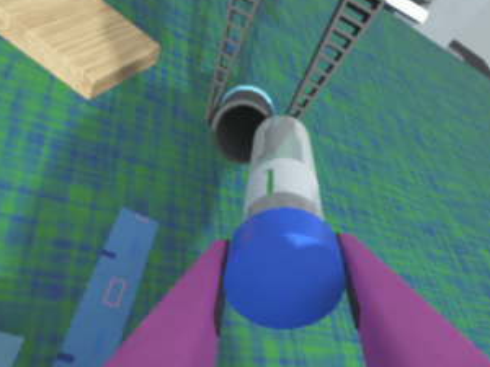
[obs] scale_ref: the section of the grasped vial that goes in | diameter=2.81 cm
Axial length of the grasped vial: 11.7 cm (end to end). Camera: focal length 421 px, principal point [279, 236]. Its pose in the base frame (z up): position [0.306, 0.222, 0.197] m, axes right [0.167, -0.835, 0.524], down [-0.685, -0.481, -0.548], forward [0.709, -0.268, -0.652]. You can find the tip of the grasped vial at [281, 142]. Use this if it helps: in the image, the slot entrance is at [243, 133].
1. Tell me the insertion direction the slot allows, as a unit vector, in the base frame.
[0.92, -0.01, -0.38]

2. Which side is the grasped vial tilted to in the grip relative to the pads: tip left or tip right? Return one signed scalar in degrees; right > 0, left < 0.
1.1

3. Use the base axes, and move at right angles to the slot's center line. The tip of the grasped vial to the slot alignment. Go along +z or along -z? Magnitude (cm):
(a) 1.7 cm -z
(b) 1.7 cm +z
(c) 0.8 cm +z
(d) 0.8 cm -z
d

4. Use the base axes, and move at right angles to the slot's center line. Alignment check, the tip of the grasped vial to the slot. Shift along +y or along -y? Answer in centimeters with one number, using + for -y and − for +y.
-1.8

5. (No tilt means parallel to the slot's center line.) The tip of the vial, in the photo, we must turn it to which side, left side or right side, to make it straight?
left

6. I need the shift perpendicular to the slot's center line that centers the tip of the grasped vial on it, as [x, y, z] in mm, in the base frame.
[-2.9, 18.3, -7.6]

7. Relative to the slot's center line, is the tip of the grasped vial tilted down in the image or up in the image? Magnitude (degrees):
Up, 6.9°

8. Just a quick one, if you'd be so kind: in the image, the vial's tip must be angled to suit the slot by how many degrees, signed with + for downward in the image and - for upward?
+6.9°

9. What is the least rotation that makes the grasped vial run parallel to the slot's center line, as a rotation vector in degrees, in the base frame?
[-1, 7, -2]

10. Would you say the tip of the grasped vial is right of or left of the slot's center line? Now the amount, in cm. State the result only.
Right, 2.0 cm
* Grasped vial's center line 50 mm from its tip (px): [282, 183]
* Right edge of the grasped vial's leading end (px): [306, 142]
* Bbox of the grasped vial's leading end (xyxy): [257, 117, 306, 165]
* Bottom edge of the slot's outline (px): [244, 160]
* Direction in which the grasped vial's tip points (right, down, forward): [0.00, -0.53, 0.85]
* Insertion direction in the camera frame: [-0.04, -0.42, 0.91]
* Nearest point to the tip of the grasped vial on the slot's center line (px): [242, 136]
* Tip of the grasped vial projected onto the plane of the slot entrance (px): [280, 139]
